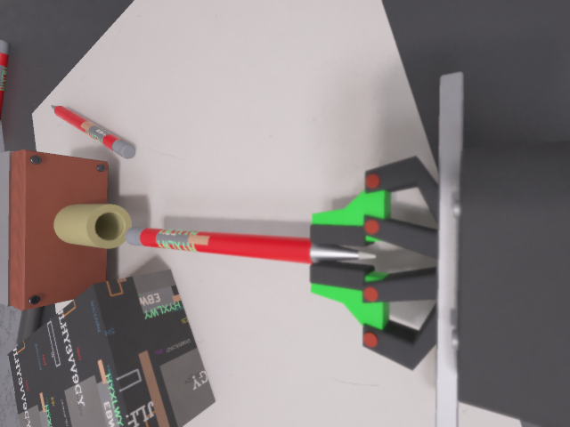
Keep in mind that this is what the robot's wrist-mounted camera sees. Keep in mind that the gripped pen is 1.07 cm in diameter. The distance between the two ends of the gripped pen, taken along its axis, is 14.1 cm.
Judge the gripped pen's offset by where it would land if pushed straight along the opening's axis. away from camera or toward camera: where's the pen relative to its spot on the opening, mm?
away from camera, 4.1 mm
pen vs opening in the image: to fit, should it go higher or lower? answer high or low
high
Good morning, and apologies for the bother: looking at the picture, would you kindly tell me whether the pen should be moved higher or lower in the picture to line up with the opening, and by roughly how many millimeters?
Higher, by 4.6 mm
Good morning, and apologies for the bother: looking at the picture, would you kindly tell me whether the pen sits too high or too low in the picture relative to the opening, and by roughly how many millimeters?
Too low, by 4.6 mm
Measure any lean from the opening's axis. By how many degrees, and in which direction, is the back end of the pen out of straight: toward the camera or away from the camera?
2°, away from the camera
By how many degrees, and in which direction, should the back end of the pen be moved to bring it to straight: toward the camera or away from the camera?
2°, toward the camera
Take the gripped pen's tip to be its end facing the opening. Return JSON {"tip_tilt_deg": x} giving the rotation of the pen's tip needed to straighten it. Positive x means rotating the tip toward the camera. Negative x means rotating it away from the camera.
{"tip_tilt_deg": -2}
